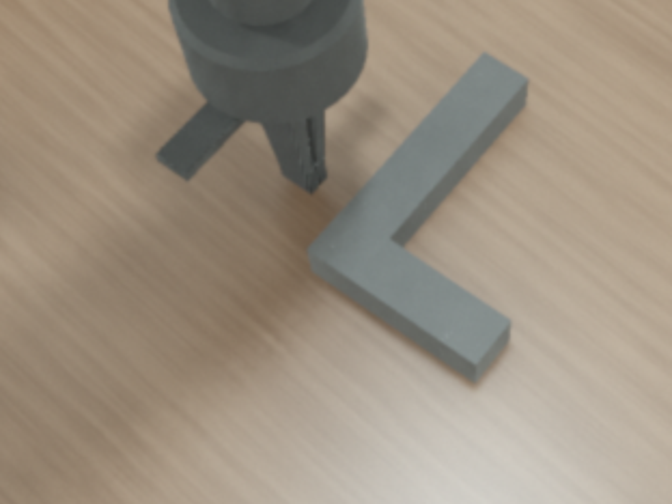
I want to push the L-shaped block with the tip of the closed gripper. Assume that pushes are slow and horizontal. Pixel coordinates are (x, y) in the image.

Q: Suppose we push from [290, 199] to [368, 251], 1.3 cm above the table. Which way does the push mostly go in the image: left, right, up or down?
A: right

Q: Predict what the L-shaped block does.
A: It slides, and turns counterclockwise by about 20° (seen from above).
